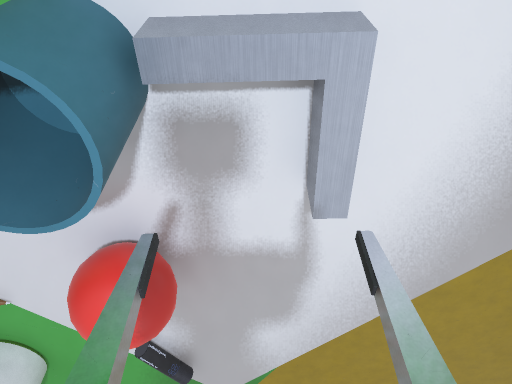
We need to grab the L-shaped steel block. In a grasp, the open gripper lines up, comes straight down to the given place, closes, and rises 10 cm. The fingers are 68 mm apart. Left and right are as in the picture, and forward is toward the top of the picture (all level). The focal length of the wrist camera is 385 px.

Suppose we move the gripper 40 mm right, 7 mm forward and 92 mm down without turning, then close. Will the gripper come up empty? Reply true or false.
false
